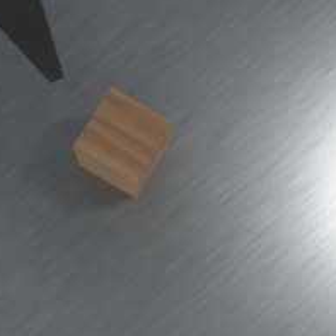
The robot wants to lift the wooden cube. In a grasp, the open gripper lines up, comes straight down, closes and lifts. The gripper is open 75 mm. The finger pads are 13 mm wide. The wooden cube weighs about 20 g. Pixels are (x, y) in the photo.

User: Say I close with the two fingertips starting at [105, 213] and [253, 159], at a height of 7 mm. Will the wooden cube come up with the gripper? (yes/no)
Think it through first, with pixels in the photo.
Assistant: Way in: clear.
The fingers overlap it by 25 mm from their tips.
They only catch its edge, so the first finger pushes it aside.
Answer: no
